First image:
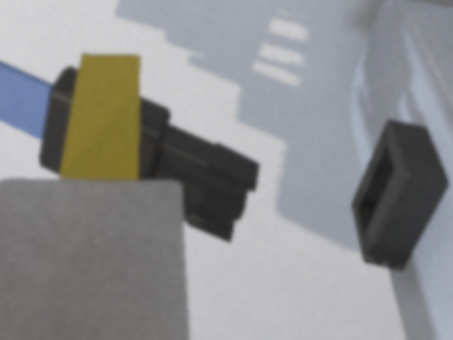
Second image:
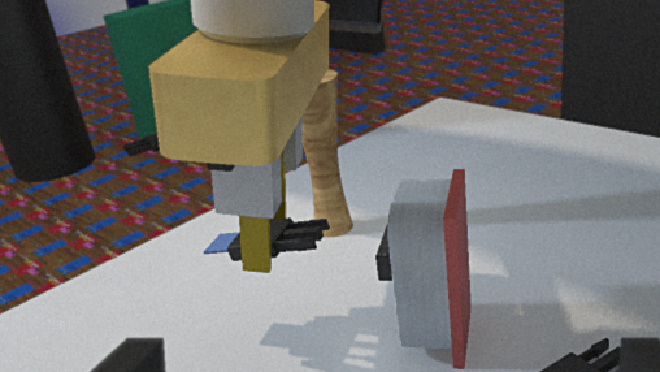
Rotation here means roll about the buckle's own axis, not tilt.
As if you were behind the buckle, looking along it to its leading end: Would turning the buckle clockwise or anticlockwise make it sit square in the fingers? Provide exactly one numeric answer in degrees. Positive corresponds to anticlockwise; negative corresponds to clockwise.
-1
